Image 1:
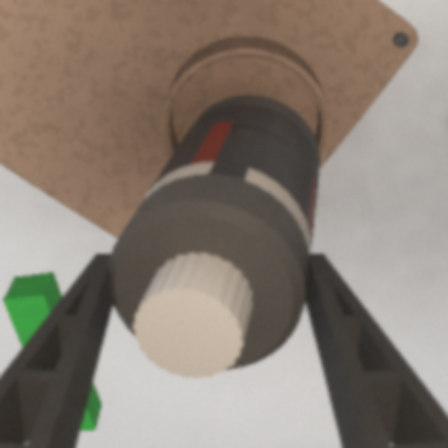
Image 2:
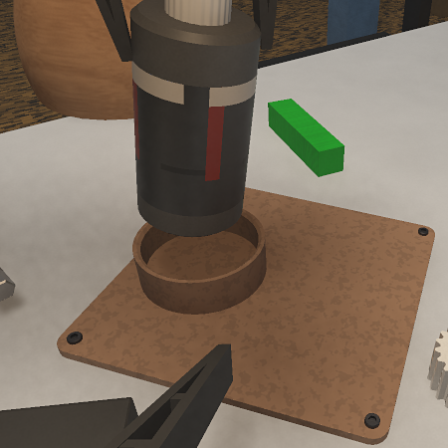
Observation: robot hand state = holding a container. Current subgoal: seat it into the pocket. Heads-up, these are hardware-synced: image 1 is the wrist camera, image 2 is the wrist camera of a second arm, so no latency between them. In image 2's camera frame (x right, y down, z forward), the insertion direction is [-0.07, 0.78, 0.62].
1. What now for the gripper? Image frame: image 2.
Tilt the container's back end 8° left, pivoting on its leading end. Shift the container 2.8 mm to the near side. Then push it straight in.
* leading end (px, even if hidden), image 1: (252, 158)
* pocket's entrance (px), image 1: (245, 132)
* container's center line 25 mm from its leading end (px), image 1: (238, 197)
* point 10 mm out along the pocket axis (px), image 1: (246, 145)
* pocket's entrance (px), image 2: (200, 238)
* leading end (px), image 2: (191, 209)
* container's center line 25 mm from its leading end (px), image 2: (193, 148)
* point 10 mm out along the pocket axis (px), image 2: (197, 217)
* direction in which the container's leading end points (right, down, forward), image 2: [-0.22, 0.78, 0.59]
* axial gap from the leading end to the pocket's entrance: 11.8 mm
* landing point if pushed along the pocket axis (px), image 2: (195, 234)
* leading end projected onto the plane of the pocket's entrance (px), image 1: (251, 142)
